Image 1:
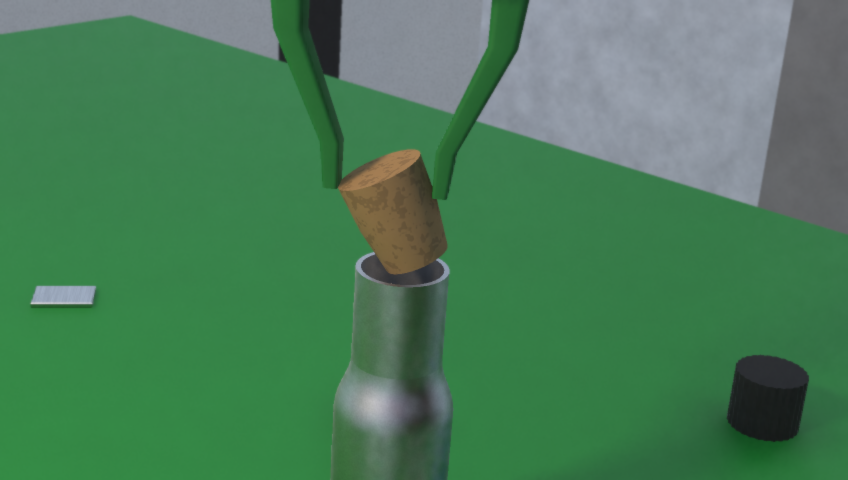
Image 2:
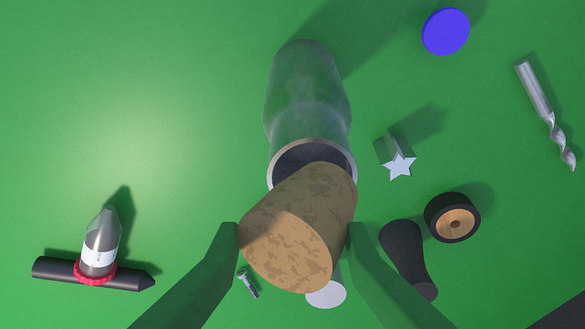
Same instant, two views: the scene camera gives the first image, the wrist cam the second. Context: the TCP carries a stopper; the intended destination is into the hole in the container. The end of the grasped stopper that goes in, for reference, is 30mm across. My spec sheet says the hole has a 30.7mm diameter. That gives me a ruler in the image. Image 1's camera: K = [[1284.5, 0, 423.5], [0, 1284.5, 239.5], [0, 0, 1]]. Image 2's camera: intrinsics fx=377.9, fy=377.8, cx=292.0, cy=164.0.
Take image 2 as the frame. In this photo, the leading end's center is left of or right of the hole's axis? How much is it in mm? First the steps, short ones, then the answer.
Leading end at (326, 190), hole at (312, 178)
Gap along the axis ≈ 5.4 mm
Pushed straight in, it lands at (325, 182)
Its miss has a component of 12.9 px right
Scale that way ≈ 2.63 px/mm
Offset = 12.9 / 2.63 = 4.9 mm
So: right, 4.9 mm
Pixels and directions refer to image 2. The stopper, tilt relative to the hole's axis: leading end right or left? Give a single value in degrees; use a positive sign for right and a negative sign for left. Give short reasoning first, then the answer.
Leading end at (326, 190)
30 mm back along its center line: (291, 240)
If it were straight, that would be at (334, 245)
The difference has a component of 42.7 px left
At about 3.28 px/mm, that's 42.7 / 3.28 = 13.0 mm
Its rear end leans asin(13.0 / 30) = 26° that way, so its leading end points right
So: 26
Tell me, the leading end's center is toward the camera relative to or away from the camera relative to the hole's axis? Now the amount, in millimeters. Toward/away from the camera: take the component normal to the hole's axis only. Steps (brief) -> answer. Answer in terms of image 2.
Image 2: leading end at (326, 190), hole at (312, 178)
Image 1: leading end at (417, 257), hole at (402, 267)
Let g be the gap along the axis, d the offset away from image 2's camera, and s the offset to the right in image 2
s ≈ 4.9 mm
In image 2 it looks 4.7 mm out along the axis: 0.53 g + 0.85 d - 0.03 s = 4.7
In image 1 it looks 4.1 mm out along the axis: 0.92 g - 0.4 d + 0.01 s = 4.1
Solving: g = 5.4 mm, d = 2.3 mm
So: away, 2.3 mm
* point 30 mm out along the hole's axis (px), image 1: (407, 191)
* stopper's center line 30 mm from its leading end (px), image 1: (385, 184)
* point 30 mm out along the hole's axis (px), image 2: (316, 229)
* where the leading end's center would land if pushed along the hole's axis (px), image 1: (416, 271)
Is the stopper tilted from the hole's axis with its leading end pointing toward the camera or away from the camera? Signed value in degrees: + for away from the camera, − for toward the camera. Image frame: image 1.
-1
